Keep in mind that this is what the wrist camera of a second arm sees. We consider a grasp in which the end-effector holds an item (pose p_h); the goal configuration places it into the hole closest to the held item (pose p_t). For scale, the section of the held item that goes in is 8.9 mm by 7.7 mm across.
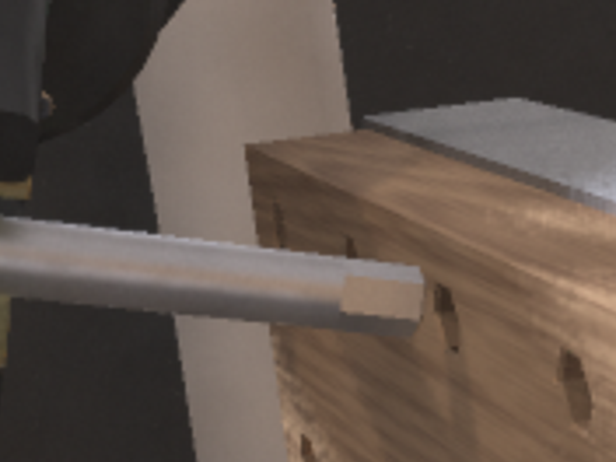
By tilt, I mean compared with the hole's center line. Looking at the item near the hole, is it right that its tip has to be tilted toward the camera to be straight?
No
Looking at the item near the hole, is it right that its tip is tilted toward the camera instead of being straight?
Yes
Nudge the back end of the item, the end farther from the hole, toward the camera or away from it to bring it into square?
Toward the camera
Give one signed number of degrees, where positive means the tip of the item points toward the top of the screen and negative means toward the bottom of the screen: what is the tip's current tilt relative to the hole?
-17
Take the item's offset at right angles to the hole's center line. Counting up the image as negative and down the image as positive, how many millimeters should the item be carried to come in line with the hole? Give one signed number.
+3 mm
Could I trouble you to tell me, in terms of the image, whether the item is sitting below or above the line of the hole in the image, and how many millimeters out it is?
Above, 3 mm
